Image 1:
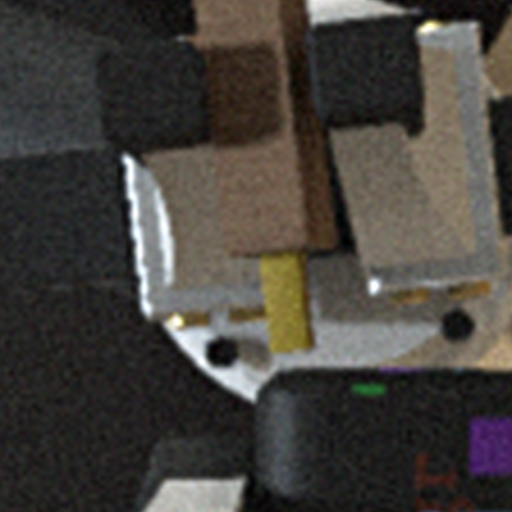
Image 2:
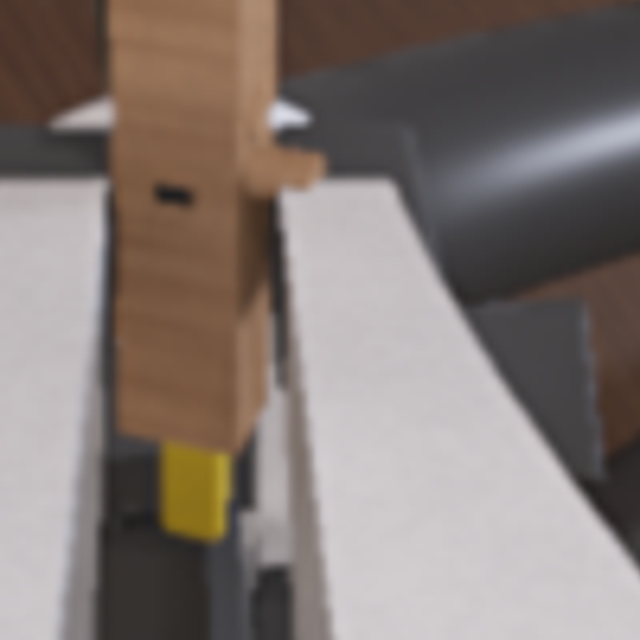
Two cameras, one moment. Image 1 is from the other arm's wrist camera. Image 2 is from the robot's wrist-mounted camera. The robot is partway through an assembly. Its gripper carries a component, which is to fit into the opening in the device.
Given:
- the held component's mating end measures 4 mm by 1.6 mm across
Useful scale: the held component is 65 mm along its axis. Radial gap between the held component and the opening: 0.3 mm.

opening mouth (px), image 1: (326, 368)
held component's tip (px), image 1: (293, 352)
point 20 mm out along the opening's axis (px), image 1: (326, 139)
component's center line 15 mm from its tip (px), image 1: (274, 185)
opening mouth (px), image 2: (151, 517)
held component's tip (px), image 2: (194, 528)
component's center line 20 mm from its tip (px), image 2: (194, 271)
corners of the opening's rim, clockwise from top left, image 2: (119, 510), (184, 504), (184, 523), (118, 530)
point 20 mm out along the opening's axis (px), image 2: (112, 269)
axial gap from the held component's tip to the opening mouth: 1 mm
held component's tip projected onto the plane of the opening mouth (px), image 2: (197, 545)
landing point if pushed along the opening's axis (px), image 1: (293, 368)
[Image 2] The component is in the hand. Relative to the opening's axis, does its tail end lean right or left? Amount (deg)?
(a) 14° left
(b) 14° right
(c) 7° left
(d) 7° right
d
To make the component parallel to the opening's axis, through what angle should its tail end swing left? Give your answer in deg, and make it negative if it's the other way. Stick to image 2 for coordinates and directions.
7
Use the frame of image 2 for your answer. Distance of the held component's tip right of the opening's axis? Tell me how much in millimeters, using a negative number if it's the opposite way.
3
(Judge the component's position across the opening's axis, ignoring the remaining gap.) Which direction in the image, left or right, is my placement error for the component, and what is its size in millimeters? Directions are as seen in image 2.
Right, 3 mm
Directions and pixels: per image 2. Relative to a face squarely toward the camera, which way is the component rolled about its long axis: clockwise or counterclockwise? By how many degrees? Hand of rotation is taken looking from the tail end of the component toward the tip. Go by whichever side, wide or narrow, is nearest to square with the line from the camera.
Hard to tell from this view: probably between 43° clockwise and 1° clockwise. I'd look again from closer, or from another side.
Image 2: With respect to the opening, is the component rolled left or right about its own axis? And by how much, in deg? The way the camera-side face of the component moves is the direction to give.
Hard to tell from this view: probably between 56° left and 14° left. I'd look again from closer, or from another side.
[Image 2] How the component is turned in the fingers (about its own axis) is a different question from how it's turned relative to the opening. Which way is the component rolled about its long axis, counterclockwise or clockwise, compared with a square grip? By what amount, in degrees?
Can't tell exactly from this view: probably between 26° clockwise and 16° counterclockwise. A closer look or another angle would help.
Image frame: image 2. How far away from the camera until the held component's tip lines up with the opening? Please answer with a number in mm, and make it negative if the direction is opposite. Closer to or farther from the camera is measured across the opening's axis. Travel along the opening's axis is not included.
4
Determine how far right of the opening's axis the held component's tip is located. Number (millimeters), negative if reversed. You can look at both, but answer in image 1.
-3
